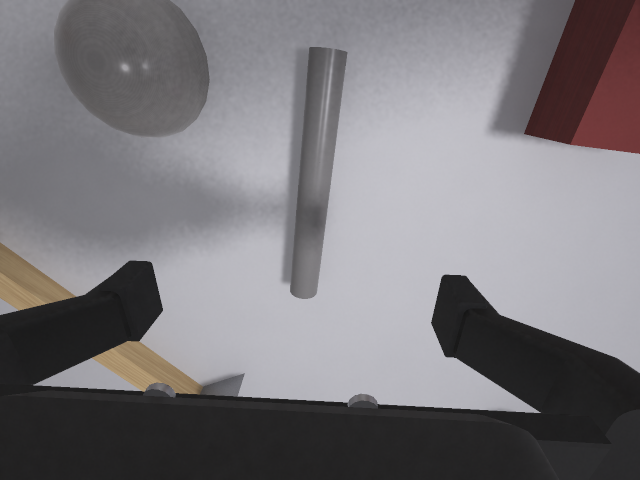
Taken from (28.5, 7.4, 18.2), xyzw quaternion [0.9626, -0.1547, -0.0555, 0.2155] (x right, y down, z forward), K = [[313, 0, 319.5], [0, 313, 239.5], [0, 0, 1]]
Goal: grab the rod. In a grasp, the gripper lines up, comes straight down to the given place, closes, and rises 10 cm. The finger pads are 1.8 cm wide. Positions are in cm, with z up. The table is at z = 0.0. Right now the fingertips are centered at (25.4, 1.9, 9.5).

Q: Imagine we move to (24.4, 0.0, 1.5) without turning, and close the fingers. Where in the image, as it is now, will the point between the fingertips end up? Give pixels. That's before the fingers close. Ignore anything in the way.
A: (305, 245)

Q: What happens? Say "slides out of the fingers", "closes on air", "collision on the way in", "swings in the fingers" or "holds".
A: slides out of the fingers

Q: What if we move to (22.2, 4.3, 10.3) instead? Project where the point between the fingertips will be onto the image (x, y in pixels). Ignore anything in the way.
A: (166, 269)

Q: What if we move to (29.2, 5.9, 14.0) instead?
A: (409, 189)

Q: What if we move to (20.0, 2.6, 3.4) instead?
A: (209, 241)

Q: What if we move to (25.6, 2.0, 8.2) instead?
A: (302, 268)
